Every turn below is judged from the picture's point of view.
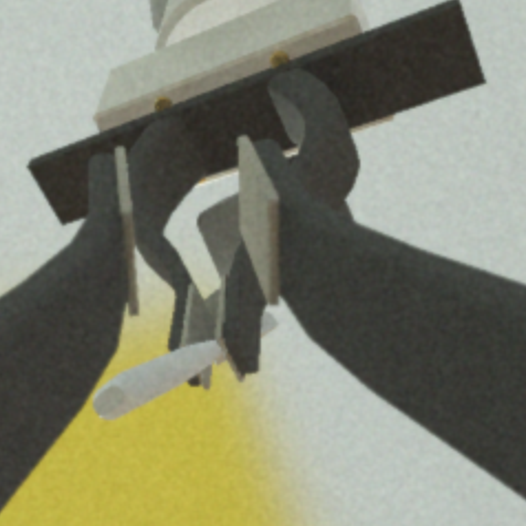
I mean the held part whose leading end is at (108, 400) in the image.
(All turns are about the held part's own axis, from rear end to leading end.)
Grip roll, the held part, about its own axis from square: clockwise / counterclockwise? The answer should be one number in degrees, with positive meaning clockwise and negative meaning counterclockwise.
-22
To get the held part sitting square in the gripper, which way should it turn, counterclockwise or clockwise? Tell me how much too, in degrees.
clockwise, 22°
